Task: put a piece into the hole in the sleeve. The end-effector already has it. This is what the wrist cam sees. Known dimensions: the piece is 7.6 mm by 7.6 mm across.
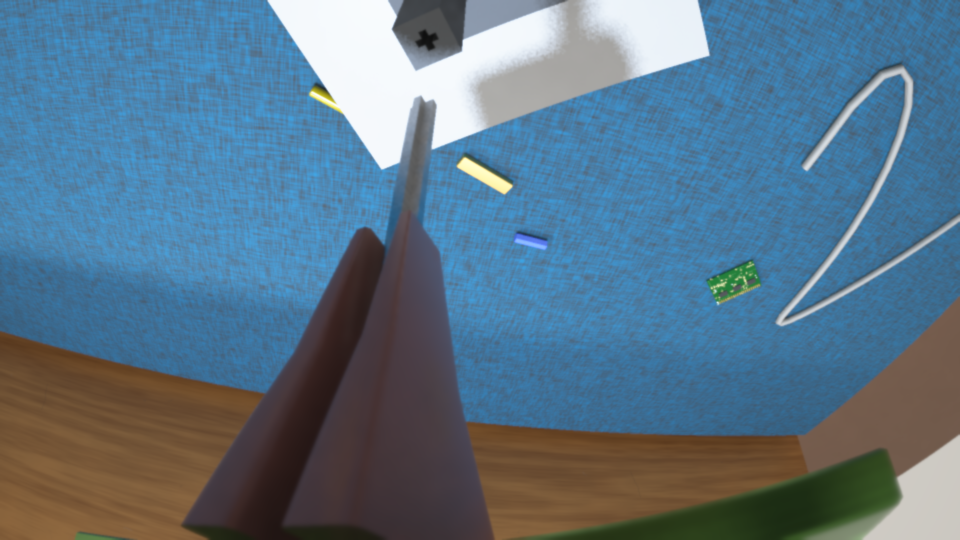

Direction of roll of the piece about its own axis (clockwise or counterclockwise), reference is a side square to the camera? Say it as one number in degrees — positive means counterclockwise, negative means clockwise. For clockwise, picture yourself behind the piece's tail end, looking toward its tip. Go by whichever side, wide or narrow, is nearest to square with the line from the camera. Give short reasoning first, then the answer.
Across its tip, its midline runs from [412, 111] to [435, 101]
Square to the camera, that would run from [410, 104] to [436, 108]
So it's rolled about 36° counterclockwise
Answer: 36

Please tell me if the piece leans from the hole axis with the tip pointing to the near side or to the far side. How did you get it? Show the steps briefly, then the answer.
If it were straight, the piece would be seen about 29° from end-on
It's seen about 31° from end-on
Its tail end leans 31 - 29 = 2° to the far side, so its tip points to the near side
Answer: Near side

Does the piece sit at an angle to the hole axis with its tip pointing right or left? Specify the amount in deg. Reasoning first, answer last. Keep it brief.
Tip at [423, 106]
30 mm back along its center line: [413, 169]
If it were straight, that would be at [413, 165]
The difference has a component of 1.0 px right
At about 4.07 px/mm, that's 1.0 / 4.07 = 0.2 mm
Its tail end leans asin(0.2 / 30) = 0° that way
Answer: 0°

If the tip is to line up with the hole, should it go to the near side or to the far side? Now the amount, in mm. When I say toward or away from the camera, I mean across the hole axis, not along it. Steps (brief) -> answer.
Tip at [423, 106], hole at [426, 40]
Gap along the axis ≈ 41.0 mm
Pushed straight in, it lands at [433, 52]
Its miss has a component of 10.5 px to the far side
Scale that way ≈ 2.56 px/mm
Offset = 10.5 / 2.56 = 4.1 mm
Answer: Near side, 4.1 mm

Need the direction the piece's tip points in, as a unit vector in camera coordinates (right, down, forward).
[0.00, -0.75, 0.66]

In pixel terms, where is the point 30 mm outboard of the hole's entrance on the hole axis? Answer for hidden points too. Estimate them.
[418, 75]
